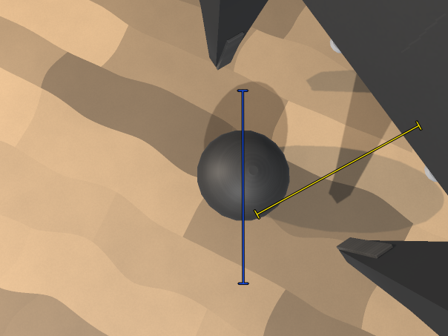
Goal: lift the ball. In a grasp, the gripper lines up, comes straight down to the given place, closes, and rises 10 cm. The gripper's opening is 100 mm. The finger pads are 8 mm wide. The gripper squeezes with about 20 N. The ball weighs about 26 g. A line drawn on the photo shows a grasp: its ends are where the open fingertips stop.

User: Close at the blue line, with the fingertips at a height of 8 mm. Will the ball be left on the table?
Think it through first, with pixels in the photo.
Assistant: Open fingertips: [243, 283] and [242, 90]
Way in: clear.
The fingers overlap it by 35 mm from their tips.
Width at the pads: 42 mm
Once gripped, the pads press on it head-on.
Weight: about 26 g
Center of mass: [241, 174], 4 mm horizontally from the middle of where it's gripped
The pads can hold that.
Answer: No.
